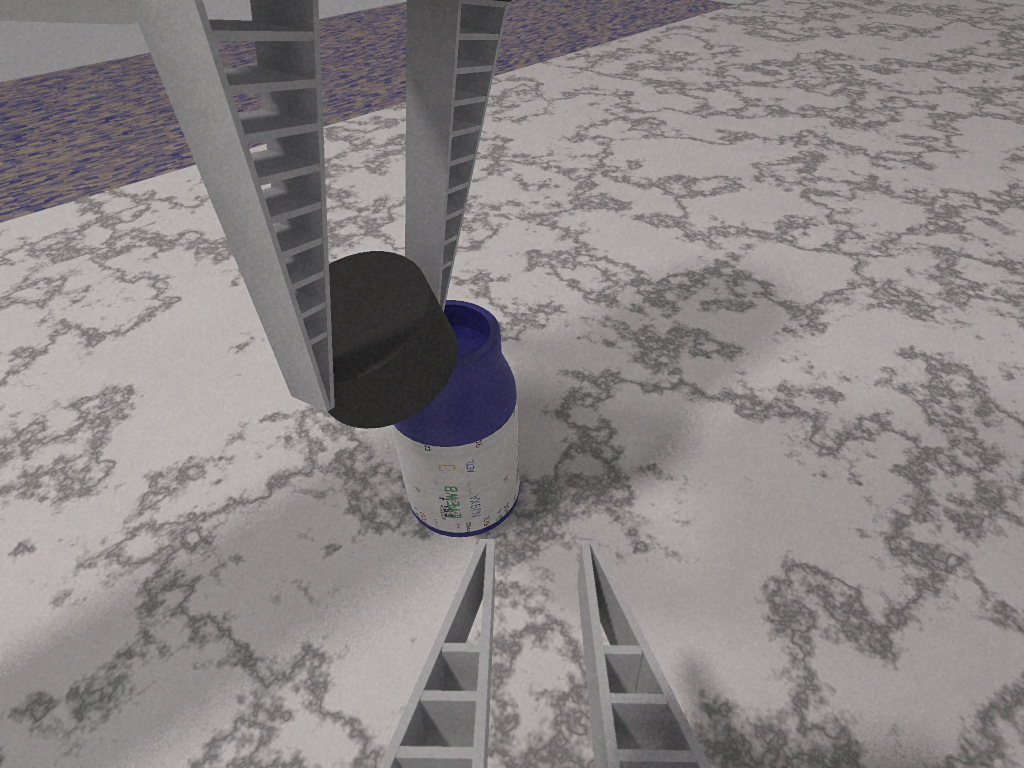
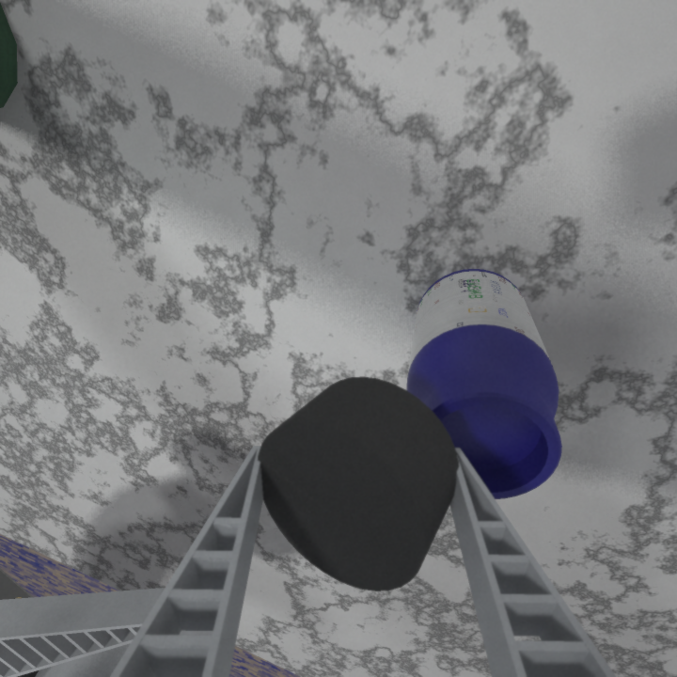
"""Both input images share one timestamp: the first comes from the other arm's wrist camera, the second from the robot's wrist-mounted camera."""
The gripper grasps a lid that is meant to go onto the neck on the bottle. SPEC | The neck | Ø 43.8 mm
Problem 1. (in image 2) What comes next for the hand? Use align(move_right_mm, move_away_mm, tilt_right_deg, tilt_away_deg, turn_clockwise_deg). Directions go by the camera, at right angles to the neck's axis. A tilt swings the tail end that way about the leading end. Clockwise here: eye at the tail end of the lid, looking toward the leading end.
align(32.6, 4.3, 18, 7, 0)
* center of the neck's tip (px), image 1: [443, 331]
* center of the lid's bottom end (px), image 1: [386, 363]
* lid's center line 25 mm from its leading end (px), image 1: [353, 317]
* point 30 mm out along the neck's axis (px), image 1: [434, 263]
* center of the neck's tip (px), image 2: [485, 451]
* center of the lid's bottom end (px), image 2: [378, 451]
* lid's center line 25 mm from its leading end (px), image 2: [336, 502]
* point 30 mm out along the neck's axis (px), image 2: [495, 533]
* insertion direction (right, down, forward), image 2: [0.22, -0.46, 0.86]
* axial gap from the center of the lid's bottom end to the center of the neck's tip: 0.0092 m
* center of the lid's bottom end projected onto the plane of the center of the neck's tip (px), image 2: [382, 431]
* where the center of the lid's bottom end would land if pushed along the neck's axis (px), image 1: [391, 383]
